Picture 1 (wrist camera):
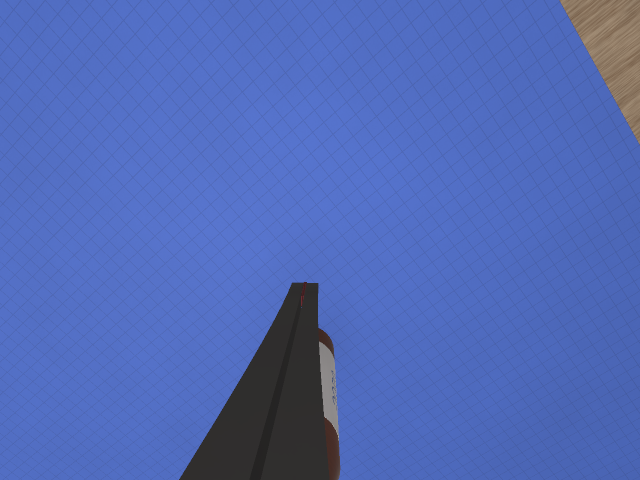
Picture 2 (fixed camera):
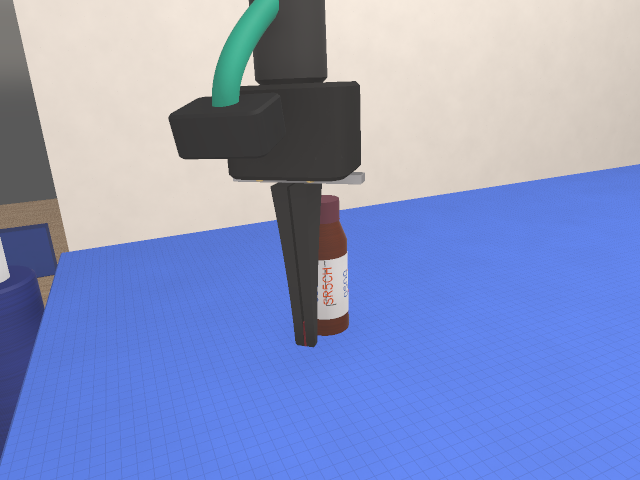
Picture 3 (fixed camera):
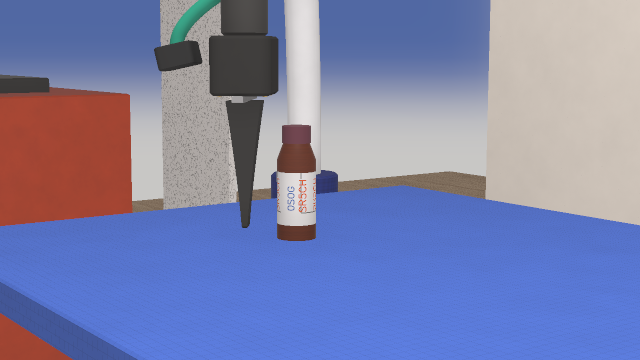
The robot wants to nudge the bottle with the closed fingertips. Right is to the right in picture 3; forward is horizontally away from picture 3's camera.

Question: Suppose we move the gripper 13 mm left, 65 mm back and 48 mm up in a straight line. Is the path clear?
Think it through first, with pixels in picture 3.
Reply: Path of the gripper's tip: (245, 226) to (226, 187)
Height above the table: 10 mm to 58 mm
Nothing is in the way.
Answer: Yes.
